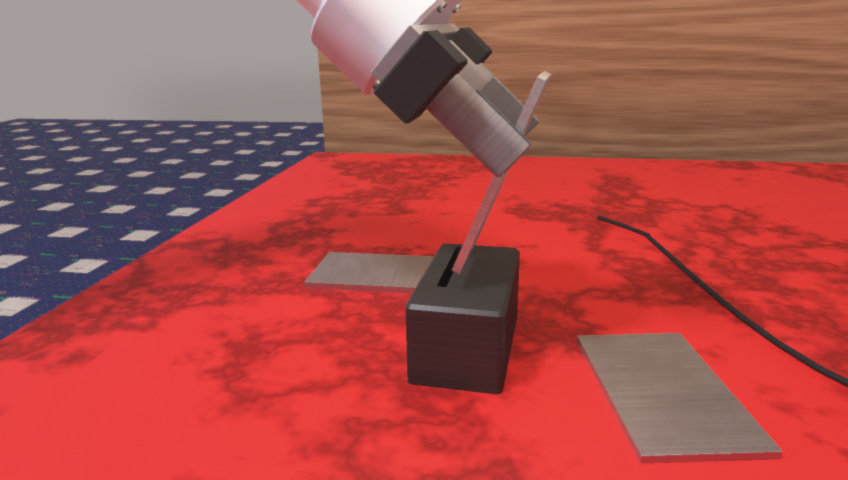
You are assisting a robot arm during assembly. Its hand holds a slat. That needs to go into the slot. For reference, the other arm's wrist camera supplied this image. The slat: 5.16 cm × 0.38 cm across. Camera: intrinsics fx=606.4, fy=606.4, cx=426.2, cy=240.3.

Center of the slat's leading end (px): [465, 253]
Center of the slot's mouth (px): [451, 265]
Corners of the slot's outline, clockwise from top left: [456, 246], [465, 247], [446, 287], [436, 286]
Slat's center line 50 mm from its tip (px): [508, 158]
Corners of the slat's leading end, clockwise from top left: [471, 236], [477, 239], [459, 274], [451, 270]
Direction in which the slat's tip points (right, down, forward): [-0.36, 0.86, 0.37]
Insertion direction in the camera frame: [0.01, 0.94, 0.34]
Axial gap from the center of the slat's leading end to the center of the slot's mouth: 0.82 cm
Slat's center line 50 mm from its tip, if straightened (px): [466, 149]
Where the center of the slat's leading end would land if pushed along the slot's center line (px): [465, 269]
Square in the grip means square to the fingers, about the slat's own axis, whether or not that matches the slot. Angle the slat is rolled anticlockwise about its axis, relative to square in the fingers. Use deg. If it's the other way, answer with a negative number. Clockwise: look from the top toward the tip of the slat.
-1
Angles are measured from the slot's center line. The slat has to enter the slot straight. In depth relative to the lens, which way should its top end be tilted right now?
Away from the lens
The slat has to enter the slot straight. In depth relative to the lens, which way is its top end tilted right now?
Toward the lens
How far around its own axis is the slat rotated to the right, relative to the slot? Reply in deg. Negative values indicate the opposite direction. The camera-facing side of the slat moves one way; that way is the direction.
-1
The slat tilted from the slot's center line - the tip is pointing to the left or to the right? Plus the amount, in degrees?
Left, 22°
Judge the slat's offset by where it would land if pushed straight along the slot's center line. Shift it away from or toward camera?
Away
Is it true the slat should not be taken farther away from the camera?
No
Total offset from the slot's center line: 0.86 cm
